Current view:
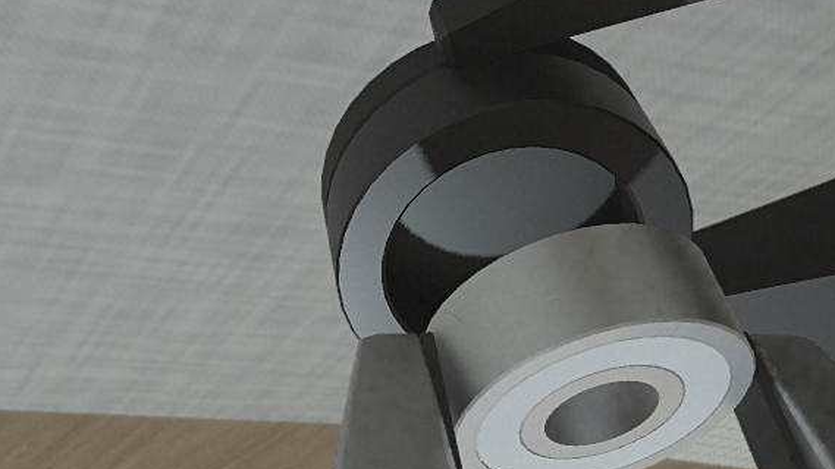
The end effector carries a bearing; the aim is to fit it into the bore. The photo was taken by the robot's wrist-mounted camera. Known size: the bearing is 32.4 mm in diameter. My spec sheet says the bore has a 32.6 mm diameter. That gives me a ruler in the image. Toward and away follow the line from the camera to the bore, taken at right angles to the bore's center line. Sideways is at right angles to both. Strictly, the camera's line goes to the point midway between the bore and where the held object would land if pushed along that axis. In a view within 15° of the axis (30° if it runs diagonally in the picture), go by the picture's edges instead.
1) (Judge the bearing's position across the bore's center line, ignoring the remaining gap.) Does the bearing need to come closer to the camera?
No.
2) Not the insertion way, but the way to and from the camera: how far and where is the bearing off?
6.0 mm too close to the camera
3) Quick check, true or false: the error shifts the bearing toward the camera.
True
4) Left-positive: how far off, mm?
-3.0 mm
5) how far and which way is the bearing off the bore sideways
3.0 mm right
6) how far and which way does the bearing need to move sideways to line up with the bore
3.0 mm left
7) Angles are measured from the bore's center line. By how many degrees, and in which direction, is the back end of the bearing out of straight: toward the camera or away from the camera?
19°, away from the camera
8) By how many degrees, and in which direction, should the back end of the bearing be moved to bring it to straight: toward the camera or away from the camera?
19°, toward the camera
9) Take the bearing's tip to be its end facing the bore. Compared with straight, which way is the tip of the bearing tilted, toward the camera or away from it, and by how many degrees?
Toward the camera, 19°
